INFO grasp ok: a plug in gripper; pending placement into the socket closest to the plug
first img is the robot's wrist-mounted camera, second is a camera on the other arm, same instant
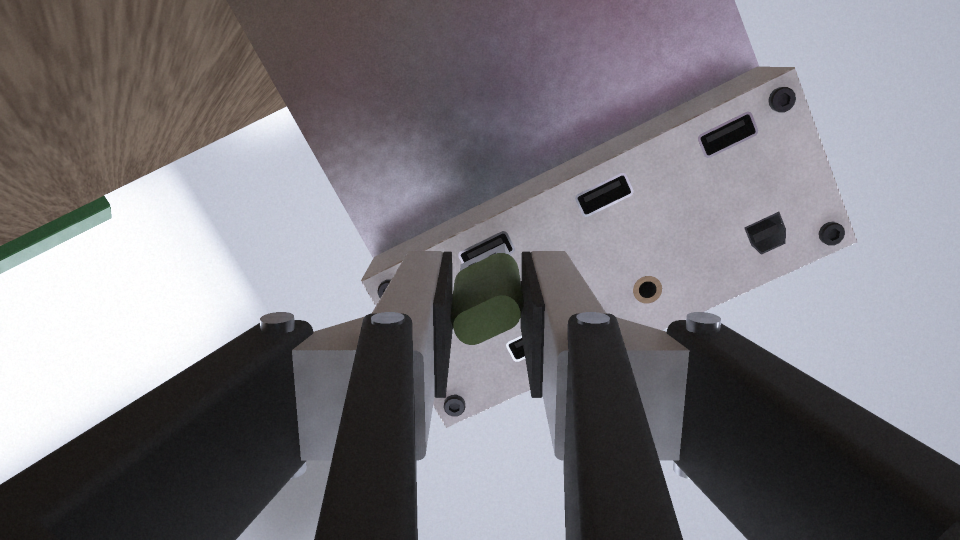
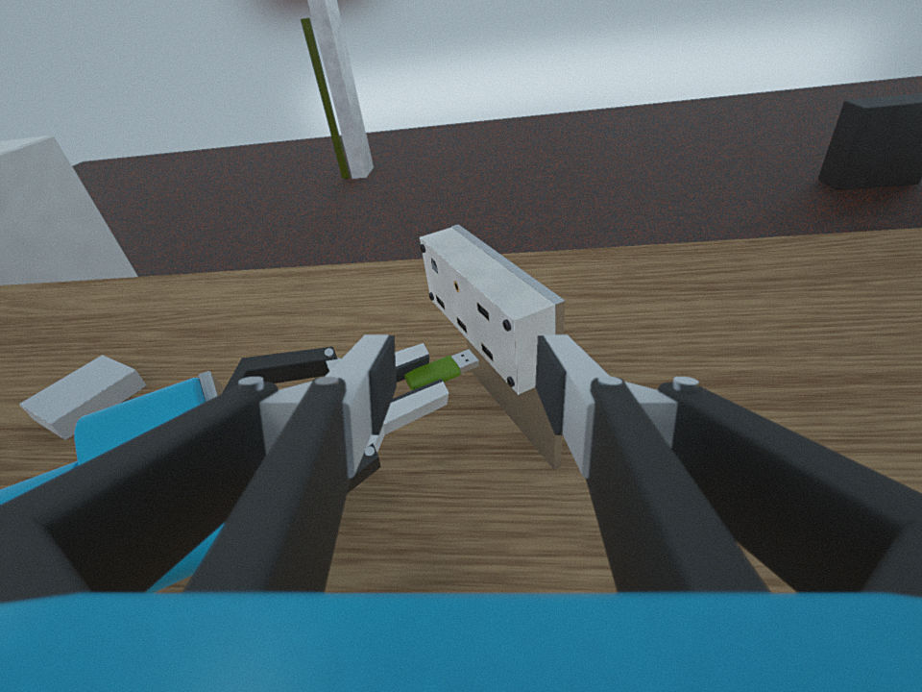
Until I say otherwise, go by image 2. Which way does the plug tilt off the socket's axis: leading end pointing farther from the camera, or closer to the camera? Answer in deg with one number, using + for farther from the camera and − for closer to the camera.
0.2
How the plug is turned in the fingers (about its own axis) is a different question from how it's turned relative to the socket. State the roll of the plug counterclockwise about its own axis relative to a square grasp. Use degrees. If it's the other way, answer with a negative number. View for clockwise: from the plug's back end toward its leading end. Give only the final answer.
26.8
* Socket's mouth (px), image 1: [486, 252]
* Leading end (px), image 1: [486, 261]
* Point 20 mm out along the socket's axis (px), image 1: [487, 275]
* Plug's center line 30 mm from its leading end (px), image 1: [486, 303]
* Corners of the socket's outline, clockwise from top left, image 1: [459, 254], [504, 232], [513, 250], [468, 271]
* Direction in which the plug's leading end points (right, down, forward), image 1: [0.01, -0.29, 0.96]
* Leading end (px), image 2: [474, 357]
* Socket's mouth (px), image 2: [487, 352]
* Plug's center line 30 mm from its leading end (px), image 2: [425, 377]
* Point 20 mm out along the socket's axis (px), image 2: [455, 364]
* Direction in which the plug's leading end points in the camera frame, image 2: [0.89, -0.35, 0.29]
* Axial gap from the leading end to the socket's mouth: 8.5 mm
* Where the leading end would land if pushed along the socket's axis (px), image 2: [487, 352]
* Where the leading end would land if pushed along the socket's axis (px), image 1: [486, 252]
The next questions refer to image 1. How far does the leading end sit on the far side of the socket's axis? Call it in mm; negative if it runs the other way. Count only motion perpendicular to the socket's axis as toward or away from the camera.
0.1
